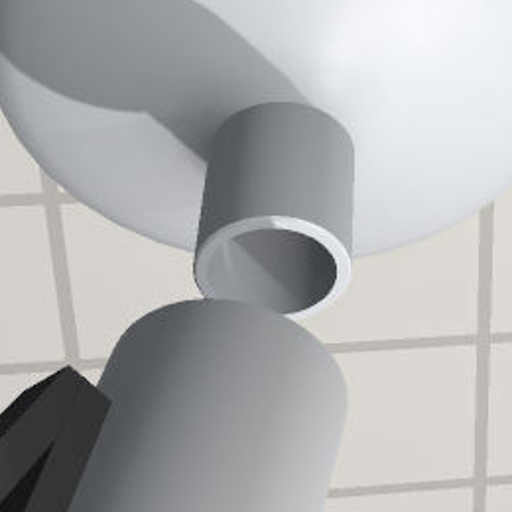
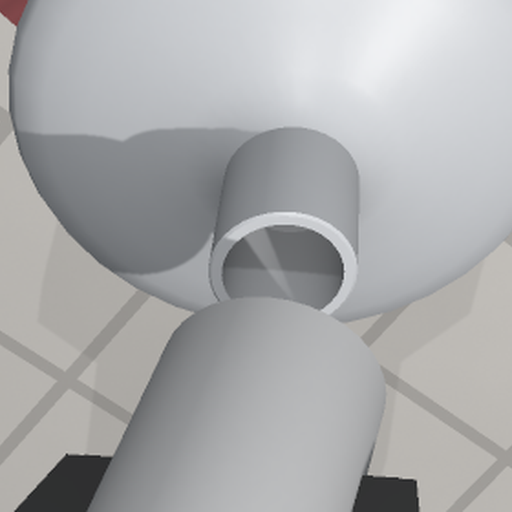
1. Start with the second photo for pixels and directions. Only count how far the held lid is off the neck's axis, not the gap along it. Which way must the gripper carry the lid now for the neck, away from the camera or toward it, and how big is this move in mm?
Toward the camera, 3.4 mm.

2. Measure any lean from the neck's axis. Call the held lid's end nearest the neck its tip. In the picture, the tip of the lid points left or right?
right

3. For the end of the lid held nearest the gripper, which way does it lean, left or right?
left

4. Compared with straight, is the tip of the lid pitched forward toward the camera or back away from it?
The tip is pitched forward toward the camera.
